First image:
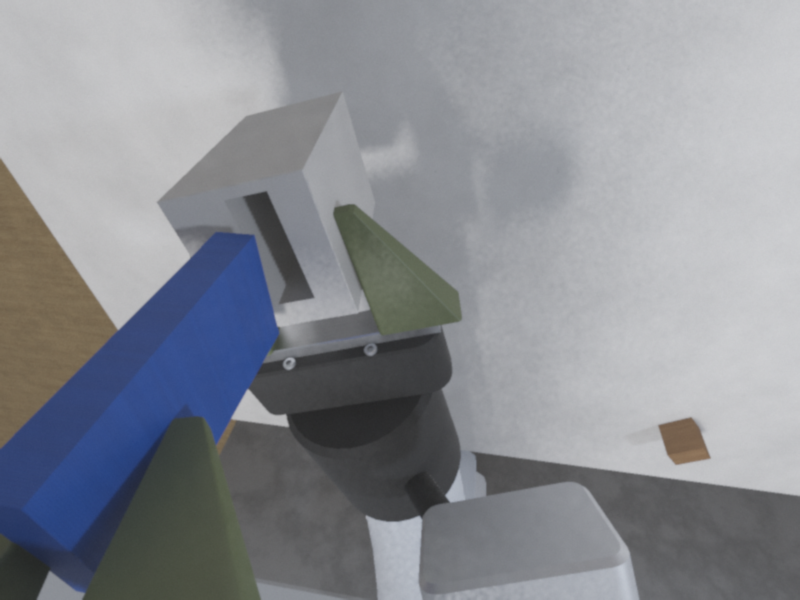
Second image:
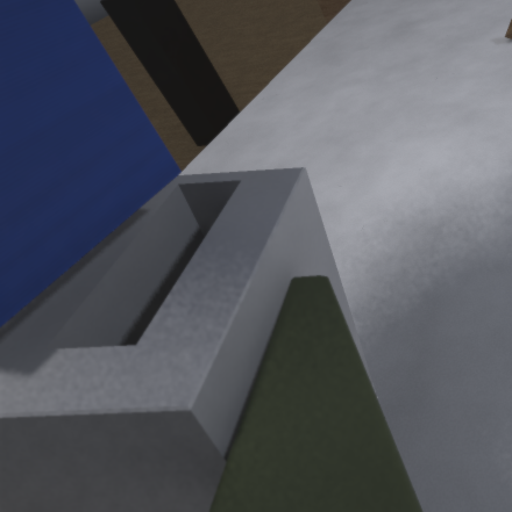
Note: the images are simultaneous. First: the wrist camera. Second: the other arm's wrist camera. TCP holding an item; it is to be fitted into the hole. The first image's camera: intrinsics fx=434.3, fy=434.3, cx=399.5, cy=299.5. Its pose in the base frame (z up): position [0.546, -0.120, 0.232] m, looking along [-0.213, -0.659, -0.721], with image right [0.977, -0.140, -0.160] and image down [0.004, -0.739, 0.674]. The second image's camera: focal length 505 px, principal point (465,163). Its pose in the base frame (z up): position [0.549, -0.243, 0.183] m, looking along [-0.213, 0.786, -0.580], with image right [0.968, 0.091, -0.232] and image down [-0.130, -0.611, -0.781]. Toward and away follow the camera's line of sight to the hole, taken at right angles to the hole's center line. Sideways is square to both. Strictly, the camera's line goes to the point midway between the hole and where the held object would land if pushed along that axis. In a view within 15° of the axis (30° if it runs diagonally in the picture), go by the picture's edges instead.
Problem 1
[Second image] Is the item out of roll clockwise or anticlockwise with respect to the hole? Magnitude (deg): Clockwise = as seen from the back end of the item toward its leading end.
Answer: Clockwise, 12 deg

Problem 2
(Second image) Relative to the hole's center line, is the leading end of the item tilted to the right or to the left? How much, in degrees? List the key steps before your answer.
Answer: Leading end at (72,243)
10 mm back along its center line: (27,190)
If it were straight, that would be at (35,190)
The difference has a component of 7.1 px to the left
At about 9.13 px/mm, that's 7.1 / 9.13 = 0.8 mm
Its back end leans asin(0.8 / 10) = 5° that way, so its leading end points to the right
So: Right, 5 deg

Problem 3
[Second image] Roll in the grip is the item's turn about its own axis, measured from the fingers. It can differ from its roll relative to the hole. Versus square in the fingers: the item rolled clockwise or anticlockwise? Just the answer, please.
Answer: Clockwise

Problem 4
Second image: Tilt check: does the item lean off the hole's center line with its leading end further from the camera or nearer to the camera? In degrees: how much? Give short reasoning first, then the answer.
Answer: If it were straight, the item would be seen about 61° from end-on
It's seen about 68° from end-on
Its back end leans 68 - 61 = 7° further from the camera, so its leading end points nearer to the camera
So: Nearer, 7 deg

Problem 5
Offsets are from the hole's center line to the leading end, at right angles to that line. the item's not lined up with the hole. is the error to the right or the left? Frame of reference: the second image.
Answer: to the left

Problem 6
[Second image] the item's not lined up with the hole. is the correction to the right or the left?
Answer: to the right
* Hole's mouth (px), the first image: (273,253)
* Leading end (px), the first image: (250,286)
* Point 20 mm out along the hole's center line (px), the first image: (254,293)
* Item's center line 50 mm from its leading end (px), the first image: (147,427)
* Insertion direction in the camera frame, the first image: [0.02, -0.62, 0.78]
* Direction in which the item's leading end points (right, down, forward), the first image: [0.17, -0.62, 0.77]
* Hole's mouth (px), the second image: (161,249)
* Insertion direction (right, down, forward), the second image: [0.08, 0.83, 0.56]
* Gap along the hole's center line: 7.1 mm
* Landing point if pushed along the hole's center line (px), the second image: (95,276)
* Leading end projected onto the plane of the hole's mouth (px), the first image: (257,272)
